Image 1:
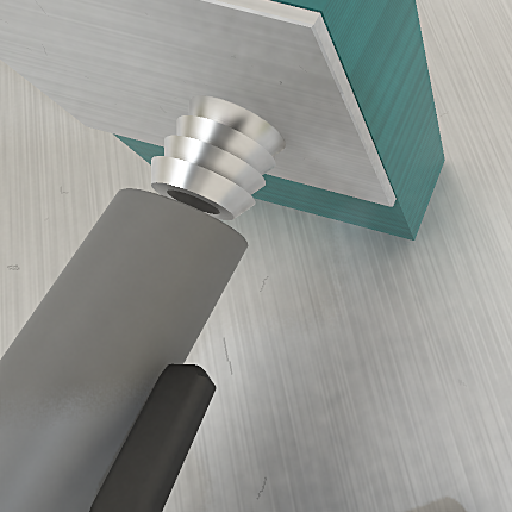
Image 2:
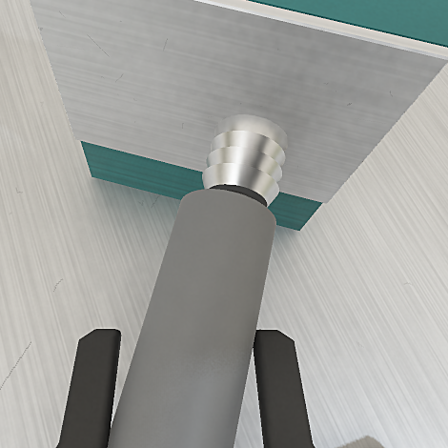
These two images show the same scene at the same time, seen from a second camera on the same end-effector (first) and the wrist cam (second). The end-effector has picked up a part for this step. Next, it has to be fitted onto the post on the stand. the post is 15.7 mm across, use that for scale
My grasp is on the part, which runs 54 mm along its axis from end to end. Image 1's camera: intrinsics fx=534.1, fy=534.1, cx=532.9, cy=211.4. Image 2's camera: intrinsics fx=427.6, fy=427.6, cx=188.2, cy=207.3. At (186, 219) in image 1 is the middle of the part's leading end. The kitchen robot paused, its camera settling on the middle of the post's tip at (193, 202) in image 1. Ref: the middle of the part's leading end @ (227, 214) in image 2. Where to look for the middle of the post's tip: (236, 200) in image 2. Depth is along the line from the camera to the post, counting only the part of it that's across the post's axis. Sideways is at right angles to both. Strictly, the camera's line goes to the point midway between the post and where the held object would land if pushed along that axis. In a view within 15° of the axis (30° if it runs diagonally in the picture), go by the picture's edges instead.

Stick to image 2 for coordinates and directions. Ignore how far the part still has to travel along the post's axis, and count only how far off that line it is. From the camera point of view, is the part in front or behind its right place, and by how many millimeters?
Behind, 1.9 mm
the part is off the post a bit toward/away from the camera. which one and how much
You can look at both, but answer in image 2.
away, 1.9 mm
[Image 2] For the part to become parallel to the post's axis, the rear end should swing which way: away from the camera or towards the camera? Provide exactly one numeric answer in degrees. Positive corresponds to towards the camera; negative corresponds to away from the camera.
-2
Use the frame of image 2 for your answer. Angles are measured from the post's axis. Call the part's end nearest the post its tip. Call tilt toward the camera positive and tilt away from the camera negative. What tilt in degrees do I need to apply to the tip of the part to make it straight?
+2°
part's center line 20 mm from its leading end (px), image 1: (111, 341)
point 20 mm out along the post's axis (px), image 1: (122, 324)
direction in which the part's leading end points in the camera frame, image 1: [0.26, -0.86, 0.43]
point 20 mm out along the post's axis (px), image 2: (213, 298)
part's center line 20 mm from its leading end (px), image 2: (203, 311)
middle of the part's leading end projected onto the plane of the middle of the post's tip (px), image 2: (230, 203)
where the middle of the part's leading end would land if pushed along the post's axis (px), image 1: (194, 206)
